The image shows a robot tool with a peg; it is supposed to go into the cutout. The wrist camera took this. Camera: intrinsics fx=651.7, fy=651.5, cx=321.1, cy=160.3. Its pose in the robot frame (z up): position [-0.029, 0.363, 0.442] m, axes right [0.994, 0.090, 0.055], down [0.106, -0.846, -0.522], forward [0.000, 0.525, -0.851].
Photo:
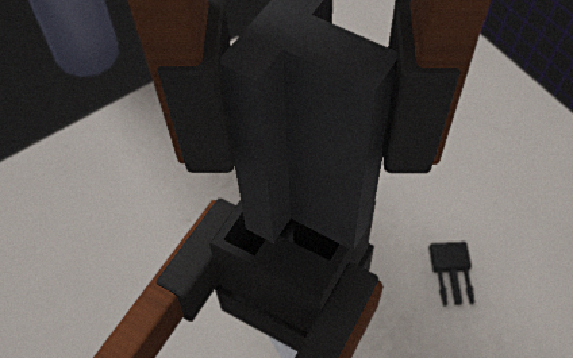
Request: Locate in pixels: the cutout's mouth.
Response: x=294, y=221
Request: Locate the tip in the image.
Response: x=317, y=212
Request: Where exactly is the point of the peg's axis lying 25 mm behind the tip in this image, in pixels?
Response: x=318, y=155
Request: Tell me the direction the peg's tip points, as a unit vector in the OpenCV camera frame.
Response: [-0.02, 0.54, 0.84]
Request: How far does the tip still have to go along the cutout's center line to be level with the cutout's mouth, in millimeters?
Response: 10 mm
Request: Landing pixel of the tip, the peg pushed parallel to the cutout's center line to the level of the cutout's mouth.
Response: x=316, y=230
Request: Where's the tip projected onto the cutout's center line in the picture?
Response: x=293, y=202
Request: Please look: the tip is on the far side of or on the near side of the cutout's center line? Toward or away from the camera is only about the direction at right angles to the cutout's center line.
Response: near side
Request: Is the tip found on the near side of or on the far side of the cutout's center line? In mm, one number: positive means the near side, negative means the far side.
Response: 3
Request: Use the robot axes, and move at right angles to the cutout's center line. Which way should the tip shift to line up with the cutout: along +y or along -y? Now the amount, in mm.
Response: 2 mm +y
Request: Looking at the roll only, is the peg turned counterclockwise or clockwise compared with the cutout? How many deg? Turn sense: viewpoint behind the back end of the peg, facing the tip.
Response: 2° clockwise
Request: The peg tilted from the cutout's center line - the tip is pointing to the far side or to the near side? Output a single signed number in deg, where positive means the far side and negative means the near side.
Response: 0
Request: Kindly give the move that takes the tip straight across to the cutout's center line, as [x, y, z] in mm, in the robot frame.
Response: [-5.9, 2.1, -0.3]
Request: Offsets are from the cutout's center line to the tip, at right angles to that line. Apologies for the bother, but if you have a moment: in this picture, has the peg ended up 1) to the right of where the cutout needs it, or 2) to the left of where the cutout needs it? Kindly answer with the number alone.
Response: 1
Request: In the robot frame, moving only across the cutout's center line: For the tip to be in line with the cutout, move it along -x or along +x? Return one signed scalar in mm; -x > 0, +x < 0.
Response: 6
